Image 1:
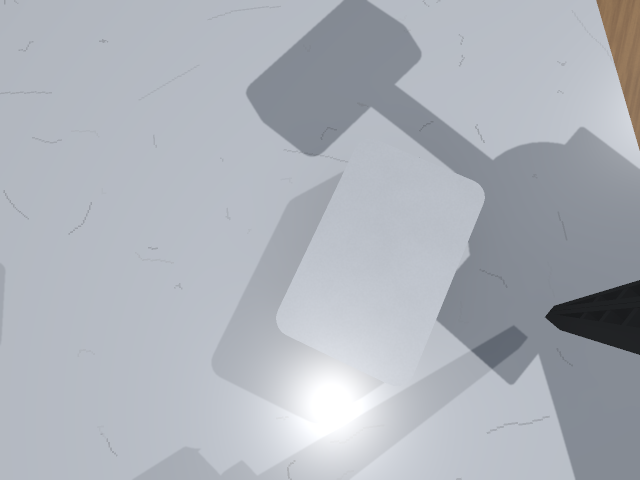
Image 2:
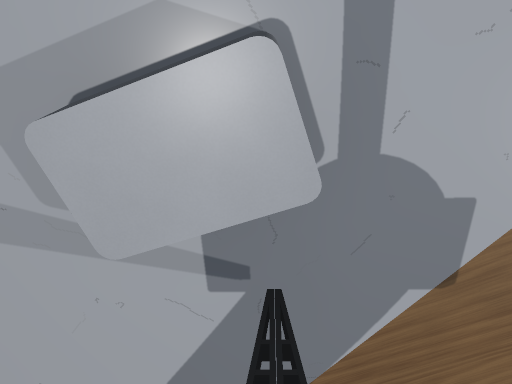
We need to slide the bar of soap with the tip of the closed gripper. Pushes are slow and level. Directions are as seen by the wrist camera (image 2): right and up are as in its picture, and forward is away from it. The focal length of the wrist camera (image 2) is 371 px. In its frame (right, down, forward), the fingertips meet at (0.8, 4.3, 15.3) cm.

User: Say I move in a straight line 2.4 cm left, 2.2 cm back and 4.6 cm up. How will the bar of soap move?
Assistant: It slides along with almost no turn.

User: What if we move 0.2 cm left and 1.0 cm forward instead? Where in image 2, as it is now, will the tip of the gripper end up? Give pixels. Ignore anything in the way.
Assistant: (267, 289)

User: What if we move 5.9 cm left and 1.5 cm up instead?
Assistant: (132, 258)
